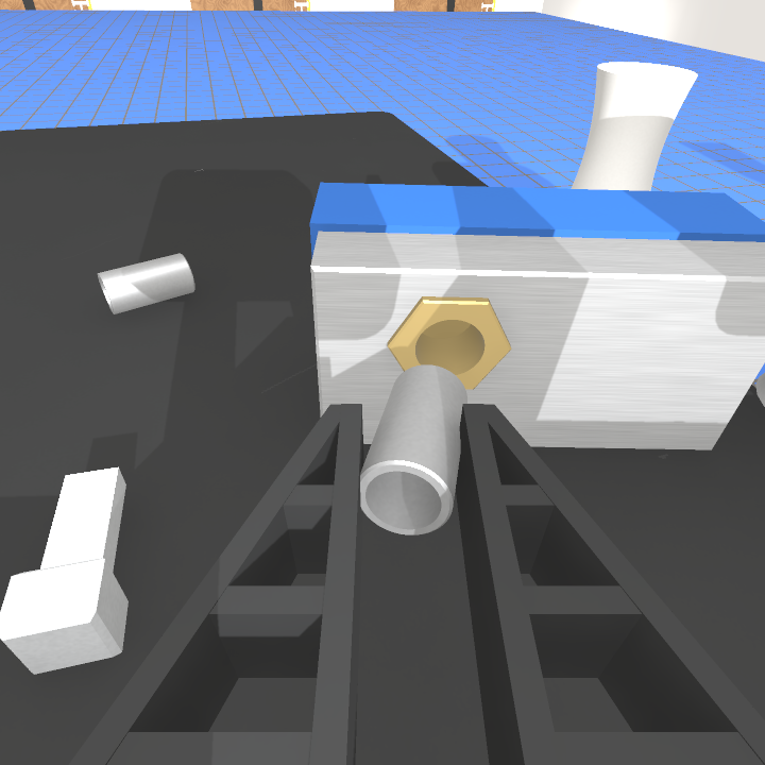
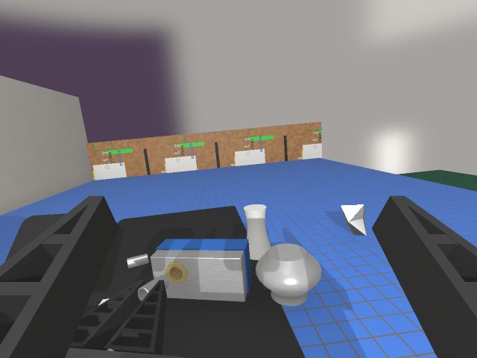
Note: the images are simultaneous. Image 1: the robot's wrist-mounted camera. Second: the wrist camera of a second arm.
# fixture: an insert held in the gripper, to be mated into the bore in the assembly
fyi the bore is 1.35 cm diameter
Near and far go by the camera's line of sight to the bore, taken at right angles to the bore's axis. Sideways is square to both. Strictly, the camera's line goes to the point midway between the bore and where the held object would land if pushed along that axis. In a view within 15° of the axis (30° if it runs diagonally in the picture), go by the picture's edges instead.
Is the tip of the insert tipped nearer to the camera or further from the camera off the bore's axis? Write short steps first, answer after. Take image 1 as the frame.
Tip at (429, 398)
20 mm back along its center line: (409, 474)
If it were straight, that would be at (438, 491)
The difference has a component of 16.5 px nearer to the camera
At about 4.67 px/mm, that's 16.5 / 4.67 = 3.5 mm
Its rear end leans asin(3.5 / 20) = 10° that way, so its tip points further from the camera
Answer: further
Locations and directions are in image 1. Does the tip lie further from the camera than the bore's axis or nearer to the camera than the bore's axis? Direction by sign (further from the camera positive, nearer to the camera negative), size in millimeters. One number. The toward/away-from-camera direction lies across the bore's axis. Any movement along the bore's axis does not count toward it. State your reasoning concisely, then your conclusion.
Image 1: tip at (429, 398), bore at (449, 349)
Image 2: tip at (163, 281), bore at (176, 273)
Let g be the gap along the axis, d the offset away from image 1's camera, and s the offset to the right in image 1
s ≈ -4.9 mm
In image 1 it looks 7.6 mm out along the axis: 0.6 g + 0.8 d + 0.03 s = 7.6
In image 2 it looks -4.6 mm across the axis (right is positive): 0.79 d + 0.61 s = -4.6
Solving: g = 15.6 mm, d = -2.0 mm
Answer: -2.0
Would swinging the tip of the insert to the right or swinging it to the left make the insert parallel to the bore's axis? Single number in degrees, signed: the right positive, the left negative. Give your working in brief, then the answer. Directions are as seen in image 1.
Tip at (429, 398)
20 mm back along its center line: (409, 474)
If it were straight, that would be at (438, 491)
The difference has a component of 26.0 px to the left
At about 7.16 px/mm, that's 26.0 / 7.16 = 3.6 mm
Its rear end leans asin(3.6 / 20) = 10° that way, so its tip points to the right
Answer: -10
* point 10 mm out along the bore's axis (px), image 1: (455, 381)
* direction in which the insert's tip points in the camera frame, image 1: [0.21, -0.51, 0.84]
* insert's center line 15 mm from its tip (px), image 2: (151, 289)
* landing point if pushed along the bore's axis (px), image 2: (170, 272)
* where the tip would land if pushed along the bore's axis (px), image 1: (423, 344)
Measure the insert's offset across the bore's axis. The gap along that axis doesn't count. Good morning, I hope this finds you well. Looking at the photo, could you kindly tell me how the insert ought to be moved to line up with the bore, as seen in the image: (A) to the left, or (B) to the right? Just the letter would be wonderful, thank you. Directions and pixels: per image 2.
B
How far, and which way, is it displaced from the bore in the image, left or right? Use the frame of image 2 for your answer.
4.6 mm left
